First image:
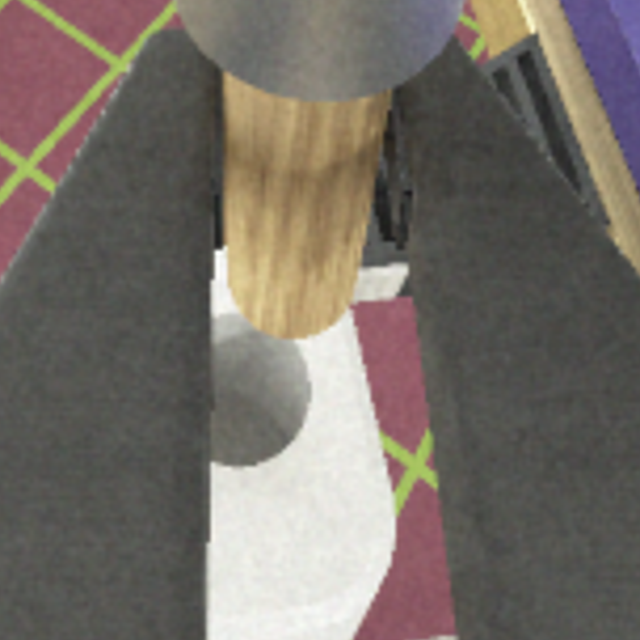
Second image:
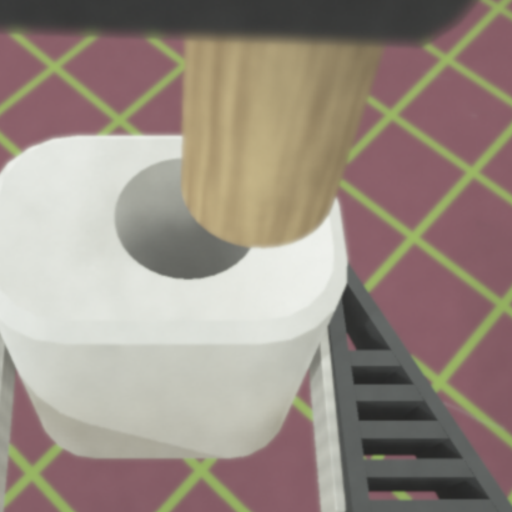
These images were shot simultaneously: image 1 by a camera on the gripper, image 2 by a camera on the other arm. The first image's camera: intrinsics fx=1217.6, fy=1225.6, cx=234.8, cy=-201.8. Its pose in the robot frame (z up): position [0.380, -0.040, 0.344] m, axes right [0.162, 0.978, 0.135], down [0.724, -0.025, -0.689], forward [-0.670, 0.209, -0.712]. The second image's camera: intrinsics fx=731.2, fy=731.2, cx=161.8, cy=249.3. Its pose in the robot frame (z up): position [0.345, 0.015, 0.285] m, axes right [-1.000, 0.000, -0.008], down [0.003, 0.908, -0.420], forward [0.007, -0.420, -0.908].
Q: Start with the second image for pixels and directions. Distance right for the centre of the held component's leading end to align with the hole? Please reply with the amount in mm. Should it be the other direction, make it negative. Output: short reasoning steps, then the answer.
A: Tip at (255, 195), hole at (186, 215)
Gap along the axis ≈ 10.9 mm
Pushed straight in, it lands at (242, 264)
Its miss has a component of 60.9 px right
Scale that way ≈ 10.78 px/mm
Offset = 60.9 / 10.78 = 5.6 mm
=> -5.6
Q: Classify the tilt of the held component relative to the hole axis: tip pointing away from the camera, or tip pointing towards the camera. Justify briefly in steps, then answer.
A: Tip at (255, 195)
10 mm back along its center line: (271, 106)
If it were straight, that would be at (272, 109)
The difference has a component of 3.4 px away from the camera
At about 11.3 px/mm, that's 3.4 / 11.3 = 0.3 mm
Its back end leans asin(0.3 / 10) = 2° that way, so its tip points towards the camera
=> Towards
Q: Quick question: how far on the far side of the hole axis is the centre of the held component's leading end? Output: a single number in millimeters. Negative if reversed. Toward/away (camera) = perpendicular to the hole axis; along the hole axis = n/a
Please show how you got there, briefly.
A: The second image: tip at (255, 195), hole at (186, 215)
The first image: tip at (290, 279), hole at (238, 386)
Let g be the gap along the axis, d the offset away from the second image's camera, and s the offset to the right in the second image
s ≈ 5.6 mm
In the second image it looks 1.8 mm out along the axis: 0.55 g + 0.83 d - 0.06 s = 1.8
In the first image it looks 3.9 mm across the axis (right is positive): -0.99 d - 0.13 s = 3.9
Solving: g = 10.9 mm, d = -4.7 mm
=> -4.7
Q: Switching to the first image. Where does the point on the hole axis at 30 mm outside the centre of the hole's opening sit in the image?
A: (250, 252)
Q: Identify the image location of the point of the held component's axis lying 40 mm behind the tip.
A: (310, 42)
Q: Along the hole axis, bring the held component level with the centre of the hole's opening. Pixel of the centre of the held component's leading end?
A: (283, 324)
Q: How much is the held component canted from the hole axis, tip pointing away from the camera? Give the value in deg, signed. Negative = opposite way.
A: +1
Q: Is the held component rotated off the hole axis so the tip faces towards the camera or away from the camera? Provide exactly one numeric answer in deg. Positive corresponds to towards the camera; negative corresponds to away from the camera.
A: -1
